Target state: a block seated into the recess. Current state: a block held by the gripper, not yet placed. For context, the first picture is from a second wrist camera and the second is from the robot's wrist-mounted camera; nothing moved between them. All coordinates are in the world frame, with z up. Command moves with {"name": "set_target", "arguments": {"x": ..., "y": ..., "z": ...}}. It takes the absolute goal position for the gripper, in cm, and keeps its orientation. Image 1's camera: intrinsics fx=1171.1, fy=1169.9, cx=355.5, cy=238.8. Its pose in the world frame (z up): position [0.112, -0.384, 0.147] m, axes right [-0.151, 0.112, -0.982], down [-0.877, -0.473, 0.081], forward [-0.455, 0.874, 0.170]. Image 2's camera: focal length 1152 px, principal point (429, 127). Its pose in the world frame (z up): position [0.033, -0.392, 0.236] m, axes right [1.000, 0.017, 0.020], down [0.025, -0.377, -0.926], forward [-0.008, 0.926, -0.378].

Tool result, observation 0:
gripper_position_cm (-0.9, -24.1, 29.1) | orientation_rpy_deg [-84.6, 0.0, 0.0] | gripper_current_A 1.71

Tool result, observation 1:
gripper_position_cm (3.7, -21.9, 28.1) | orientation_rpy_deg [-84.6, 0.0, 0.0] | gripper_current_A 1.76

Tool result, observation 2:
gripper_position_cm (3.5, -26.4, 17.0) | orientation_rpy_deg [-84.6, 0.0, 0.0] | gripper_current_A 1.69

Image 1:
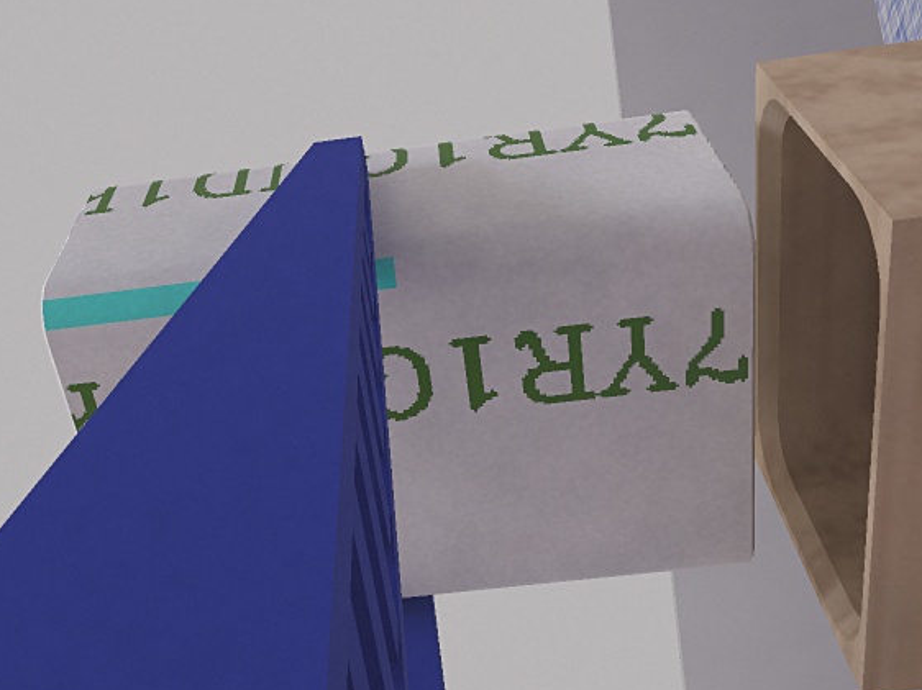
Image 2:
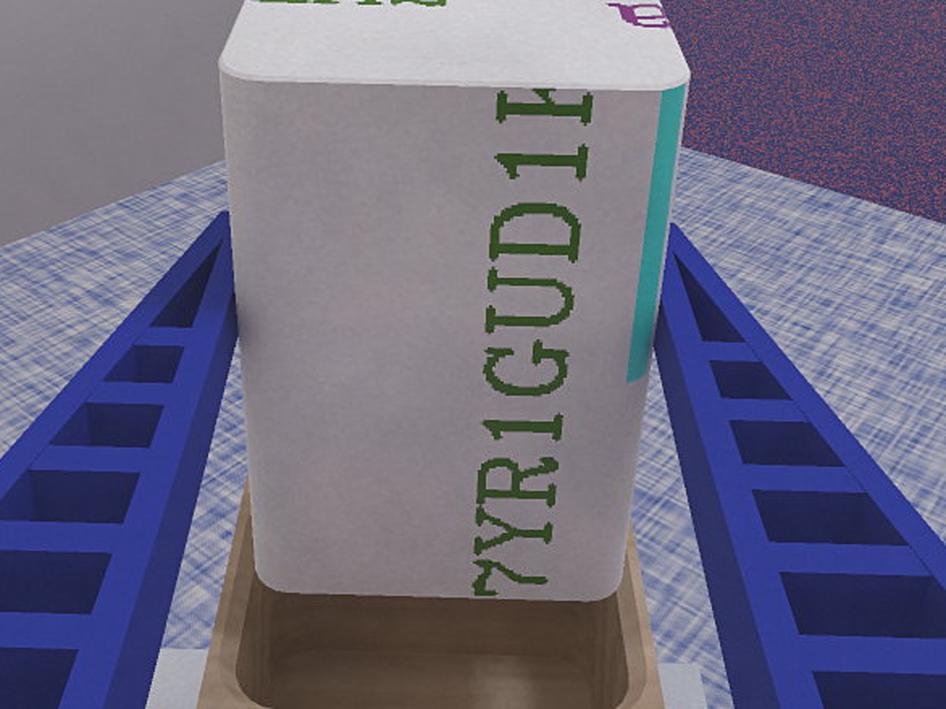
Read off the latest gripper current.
1.69 A
